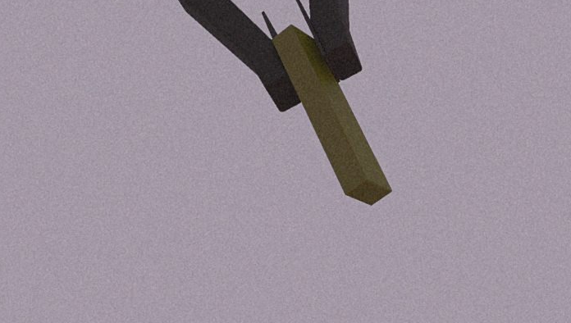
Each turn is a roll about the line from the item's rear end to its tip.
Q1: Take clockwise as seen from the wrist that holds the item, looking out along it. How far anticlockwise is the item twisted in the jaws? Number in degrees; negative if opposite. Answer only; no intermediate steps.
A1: -16.7

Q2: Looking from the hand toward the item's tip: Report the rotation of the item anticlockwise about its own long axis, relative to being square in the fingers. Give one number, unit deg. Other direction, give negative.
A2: -16.7

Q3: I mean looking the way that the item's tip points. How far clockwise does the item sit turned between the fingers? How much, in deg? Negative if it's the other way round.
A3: 16.7

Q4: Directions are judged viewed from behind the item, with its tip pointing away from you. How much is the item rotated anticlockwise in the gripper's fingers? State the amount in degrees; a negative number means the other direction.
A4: -16.7
